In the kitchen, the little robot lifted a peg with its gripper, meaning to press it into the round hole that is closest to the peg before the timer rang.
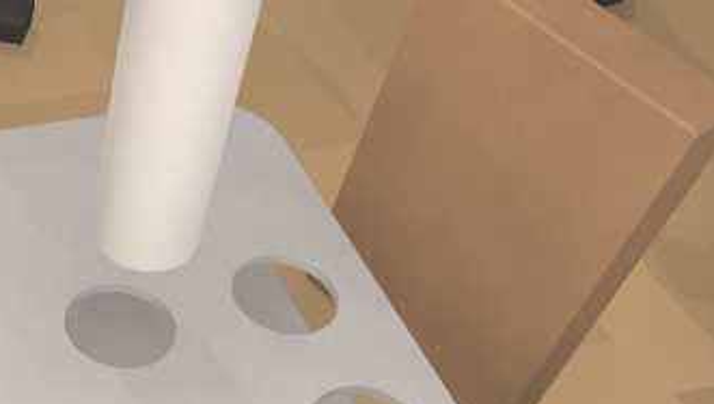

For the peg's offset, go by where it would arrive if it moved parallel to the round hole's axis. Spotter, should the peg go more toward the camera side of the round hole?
Yes

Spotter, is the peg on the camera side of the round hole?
No

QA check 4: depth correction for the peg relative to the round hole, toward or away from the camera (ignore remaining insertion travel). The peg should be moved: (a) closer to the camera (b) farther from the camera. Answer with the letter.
a
